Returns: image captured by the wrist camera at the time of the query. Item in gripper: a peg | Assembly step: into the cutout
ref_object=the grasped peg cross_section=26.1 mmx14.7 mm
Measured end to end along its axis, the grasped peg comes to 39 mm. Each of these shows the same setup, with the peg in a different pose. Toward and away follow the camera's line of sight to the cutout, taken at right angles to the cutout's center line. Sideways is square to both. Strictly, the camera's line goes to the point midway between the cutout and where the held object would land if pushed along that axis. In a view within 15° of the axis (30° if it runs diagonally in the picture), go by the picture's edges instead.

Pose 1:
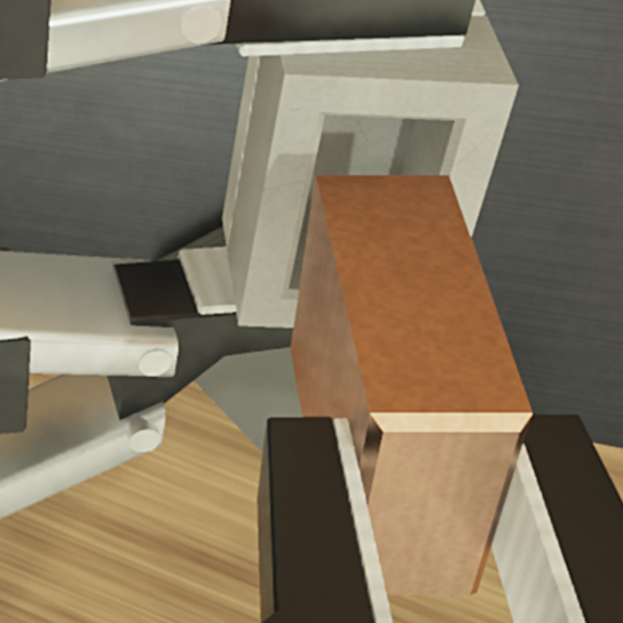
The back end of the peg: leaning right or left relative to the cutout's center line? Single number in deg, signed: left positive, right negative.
0
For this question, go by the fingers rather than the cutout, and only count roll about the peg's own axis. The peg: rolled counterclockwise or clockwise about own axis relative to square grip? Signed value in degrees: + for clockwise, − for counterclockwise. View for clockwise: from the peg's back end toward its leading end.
0
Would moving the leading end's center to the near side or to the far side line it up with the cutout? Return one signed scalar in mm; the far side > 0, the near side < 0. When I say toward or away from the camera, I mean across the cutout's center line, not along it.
+2.6
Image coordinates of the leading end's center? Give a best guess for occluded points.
(364, 260)
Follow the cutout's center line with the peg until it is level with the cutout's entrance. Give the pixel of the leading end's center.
(348, 202)

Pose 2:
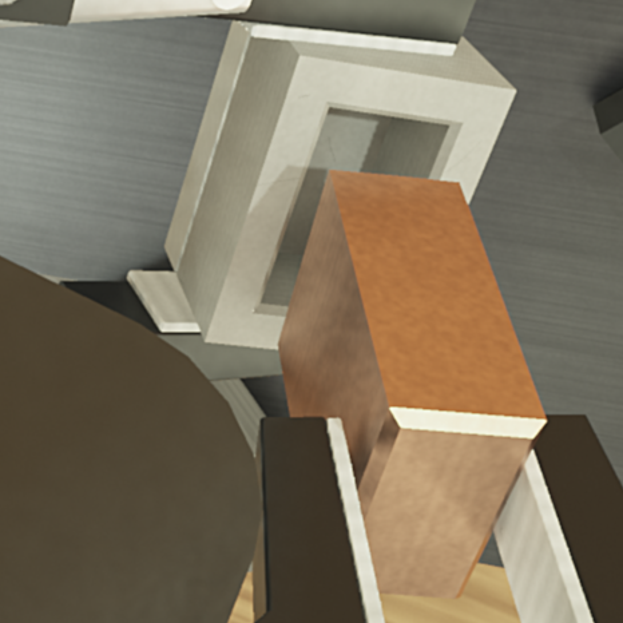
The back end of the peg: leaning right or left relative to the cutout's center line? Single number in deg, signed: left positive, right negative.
+11
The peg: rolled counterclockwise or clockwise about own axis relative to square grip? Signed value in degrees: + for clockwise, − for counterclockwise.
+7
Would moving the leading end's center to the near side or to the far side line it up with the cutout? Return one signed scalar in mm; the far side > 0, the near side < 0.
-0.9
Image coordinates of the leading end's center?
(362, 260)
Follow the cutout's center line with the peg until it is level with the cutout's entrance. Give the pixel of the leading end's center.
(345, 233)

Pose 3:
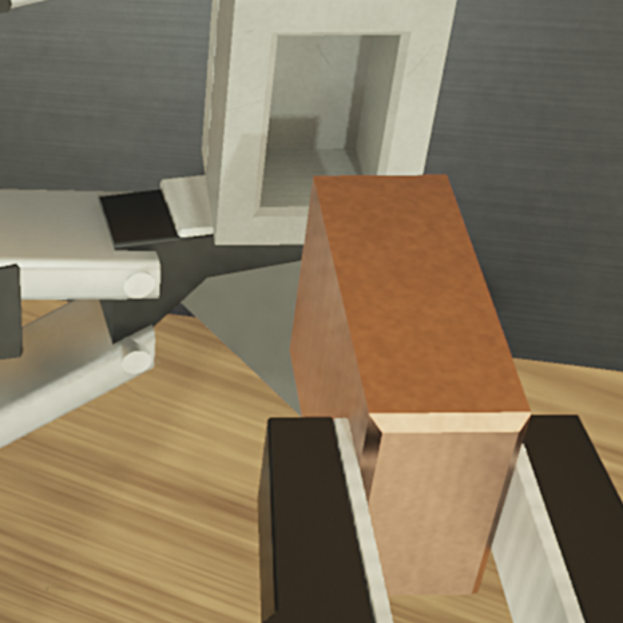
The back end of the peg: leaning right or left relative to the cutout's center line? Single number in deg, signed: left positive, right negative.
0
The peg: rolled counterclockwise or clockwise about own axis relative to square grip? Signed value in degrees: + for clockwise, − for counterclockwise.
0
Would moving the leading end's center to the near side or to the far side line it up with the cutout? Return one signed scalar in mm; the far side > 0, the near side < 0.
0.0
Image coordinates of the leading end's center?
(362, 260)
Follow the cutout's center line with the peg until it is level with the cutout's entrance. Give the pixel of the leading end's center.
(328, 128)

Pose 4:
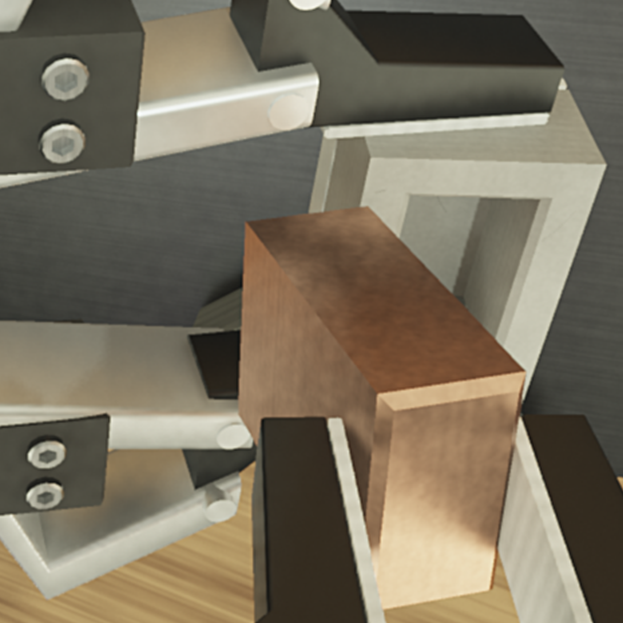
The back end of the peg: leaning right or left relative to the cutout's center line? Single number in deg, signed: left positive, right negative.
-15
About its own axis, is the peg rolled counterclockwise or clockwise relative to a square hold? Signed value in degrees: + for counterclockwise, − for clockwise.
+1
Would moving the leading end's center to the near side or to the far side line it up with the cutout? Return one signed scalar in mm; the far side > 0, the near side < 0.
+8.4
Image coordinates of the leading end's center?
(297, 308)
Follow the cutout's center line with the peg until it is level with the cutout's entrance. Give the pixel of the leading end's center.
(291, 278)

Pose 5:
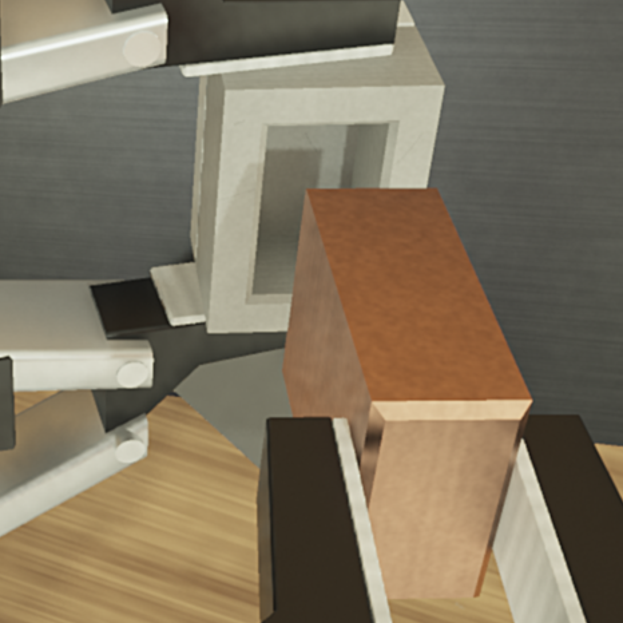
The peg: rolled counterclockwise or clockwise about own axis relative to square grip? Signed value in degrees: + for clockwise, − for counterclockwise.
+1
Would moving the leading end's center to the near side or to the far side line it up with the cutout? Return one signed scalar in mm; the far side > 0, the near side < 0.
+5.1
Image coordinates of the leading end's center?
(354, 277)
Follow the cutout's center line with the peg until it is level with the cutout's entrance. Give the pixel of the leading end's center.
(323, 181)
